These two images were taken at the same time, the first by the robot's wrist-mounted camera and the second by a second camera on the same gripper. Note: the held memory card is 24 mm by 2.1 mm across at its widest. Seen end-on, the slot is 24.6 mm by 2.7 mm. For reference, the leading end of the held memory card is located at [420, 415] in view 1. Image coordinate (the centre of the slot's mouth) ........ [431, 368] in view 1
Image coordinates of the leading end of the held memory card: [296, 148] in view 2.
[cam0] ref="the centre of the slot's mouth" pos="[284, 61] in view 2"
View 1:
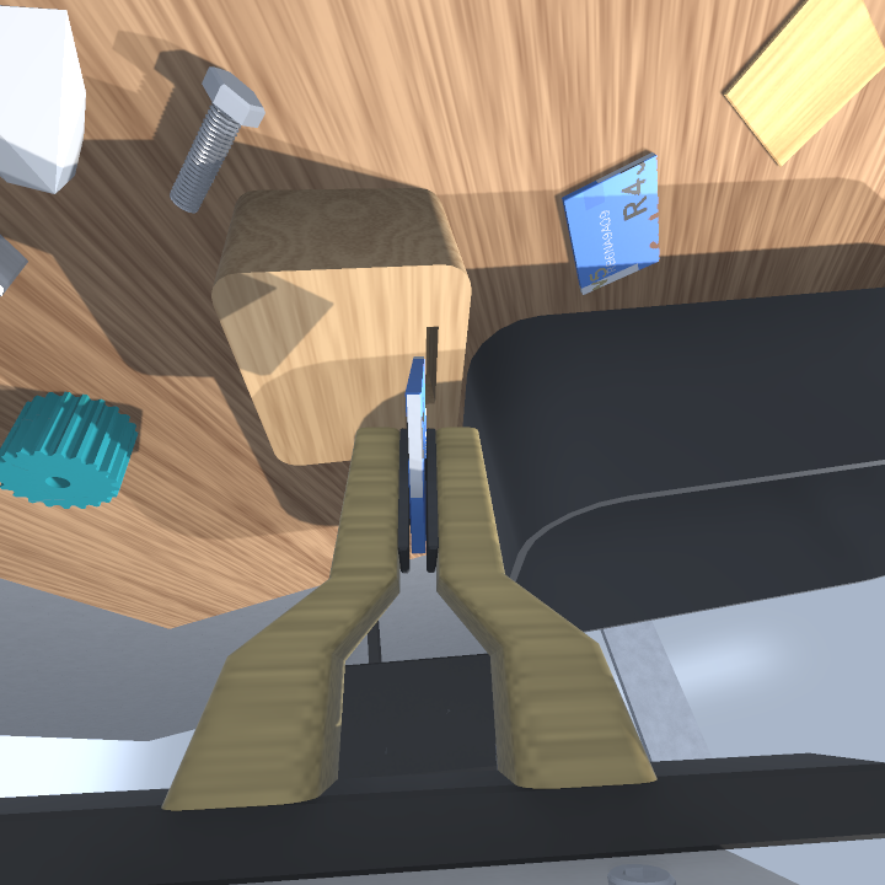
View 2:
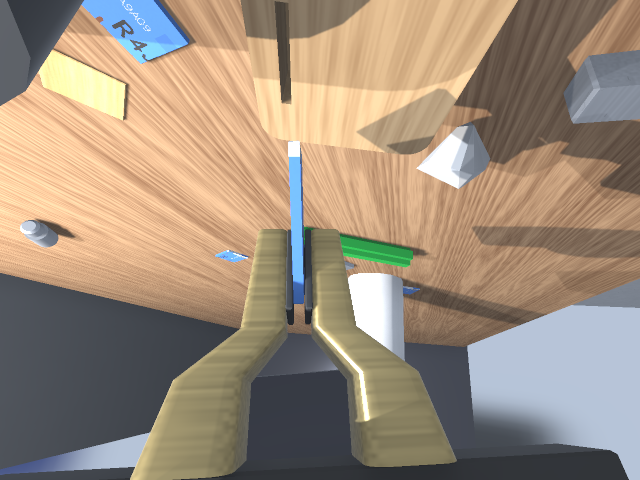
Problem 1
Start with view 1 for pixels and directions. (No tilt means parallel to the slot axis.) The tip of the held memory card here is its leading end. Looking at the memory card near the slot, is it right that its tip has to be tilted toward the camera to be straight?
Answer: Yes
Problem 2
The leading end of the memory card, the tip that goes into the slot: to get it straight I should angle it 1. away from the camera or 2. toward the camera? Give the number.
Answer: 2
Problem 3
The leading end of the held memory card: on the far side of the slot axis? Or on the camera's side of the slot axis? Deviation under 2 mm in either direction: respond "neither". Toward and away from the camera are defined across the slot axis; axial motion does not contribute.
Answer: camera's side
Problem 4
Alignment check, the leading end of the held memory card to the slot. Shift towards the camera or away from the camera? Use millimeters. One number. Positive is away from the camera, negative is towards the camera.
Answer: 6.2
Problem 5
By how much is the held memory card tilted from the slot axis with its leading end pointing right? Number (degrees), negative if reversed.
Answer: 3
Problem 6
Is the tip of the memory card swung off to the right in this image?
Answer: Yes.
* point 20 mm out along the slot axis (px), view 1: [444, 430]
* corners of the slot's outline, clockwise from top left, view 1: [426, 327], [438, 326], [435, 403], [425, 404]
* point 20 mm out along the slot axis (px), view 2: [270, 128]
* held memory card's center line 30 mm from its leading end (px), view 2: [300, 277]
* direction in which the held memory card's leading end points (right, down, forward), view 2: [-0.02, -0.98, -0.18]
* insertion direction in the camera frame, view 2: [0.10, -0.92, 0.37]
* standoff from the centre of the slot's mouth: 19.9 mm
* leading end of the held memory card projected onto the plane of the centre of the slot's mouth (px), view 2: [306, 84]
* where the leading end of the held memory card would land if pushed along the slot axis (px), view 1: [409, 352]
